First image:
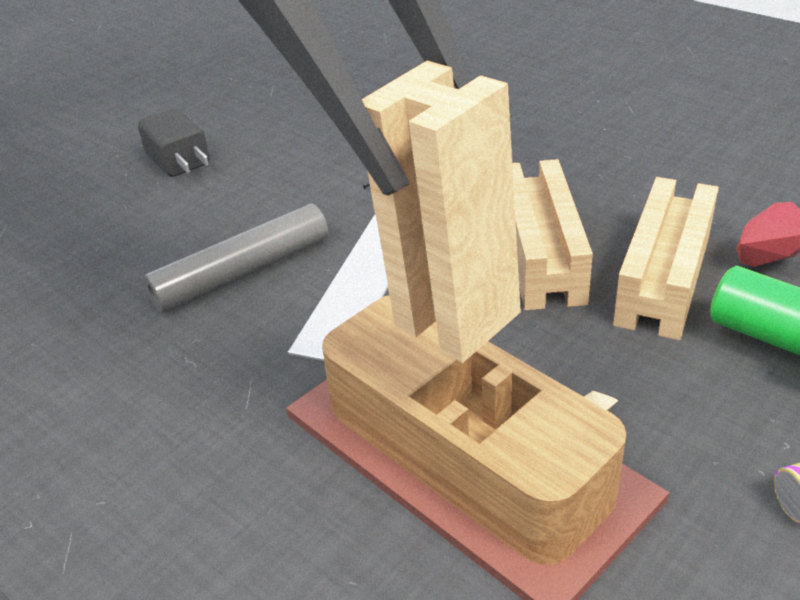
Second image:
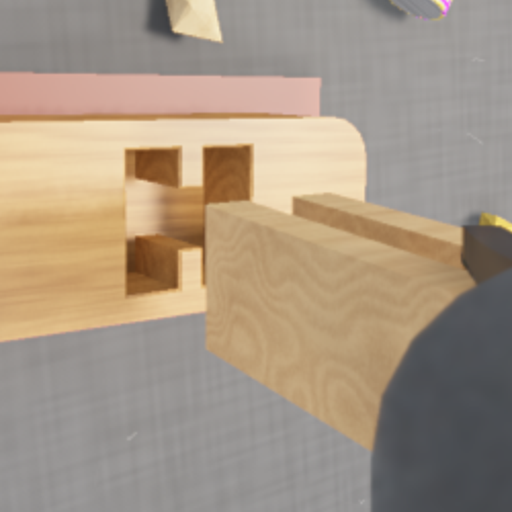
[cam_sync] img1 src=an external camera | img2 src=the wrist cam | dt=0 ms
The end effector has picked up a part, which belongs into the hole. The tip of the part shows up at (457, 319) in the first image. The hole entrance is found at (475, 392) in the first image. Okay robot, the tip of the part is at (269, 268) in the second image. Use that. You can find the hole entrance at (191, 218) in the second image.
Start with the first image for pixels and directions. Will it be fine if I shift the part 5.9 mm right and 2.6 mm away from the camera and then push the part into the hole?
Not yet. Swing the part's tail end 4° right, pivoting on its leading end. Then make that move, and push it straight in.
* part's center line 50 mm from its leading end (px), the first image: (443, 201)
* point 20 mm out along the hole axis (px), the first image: (474, 354)
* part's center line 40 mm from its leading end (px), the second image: (380, 315)
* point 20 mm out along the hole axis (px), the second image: (233, 229)
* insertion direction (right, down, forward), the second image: [-0.58, -0.12, 0.80]
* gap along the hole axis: 39.4 mm
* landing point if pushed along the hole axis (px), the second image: (182, 242)
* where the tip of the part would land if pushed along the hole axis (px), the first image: (459, 397)
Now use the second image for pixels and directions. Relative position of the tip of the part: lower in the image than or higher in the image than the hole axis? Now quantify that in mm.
lower, 6.4 mm
